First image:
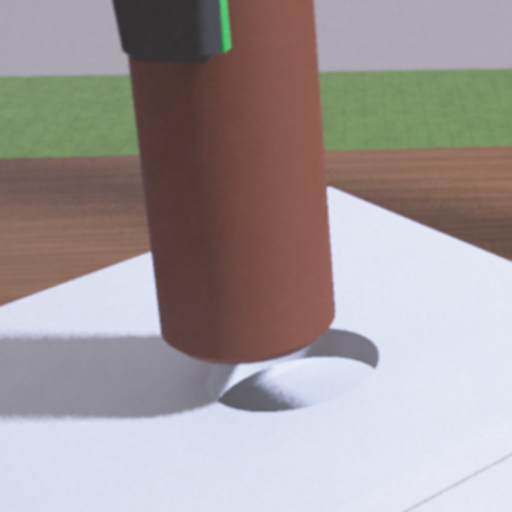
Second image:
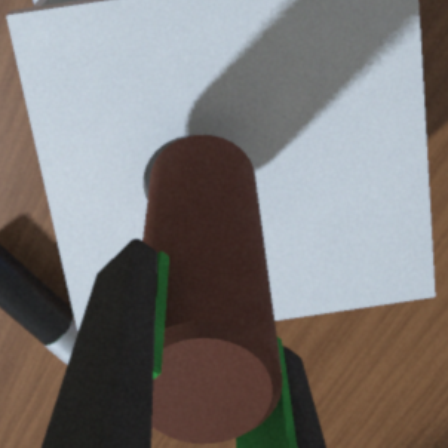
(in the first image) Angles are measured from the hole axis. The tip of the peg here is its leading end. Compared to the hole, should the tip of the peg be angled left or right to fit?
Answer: Right.
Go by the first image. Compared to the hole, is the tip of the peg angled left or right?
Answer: Left.
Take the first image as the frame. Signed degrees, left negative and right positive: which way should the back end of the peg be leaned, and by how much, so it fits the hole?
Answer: -4.7°
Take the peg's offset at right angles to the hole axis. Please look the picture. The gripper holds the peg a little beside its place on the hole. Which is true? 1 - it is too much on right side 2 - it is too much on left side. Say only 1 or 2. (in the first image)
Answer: 2
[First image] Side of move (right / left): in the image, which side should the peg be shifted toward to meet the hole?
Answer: Right
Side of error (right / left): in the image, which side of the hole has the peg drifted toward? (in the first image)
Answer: Left
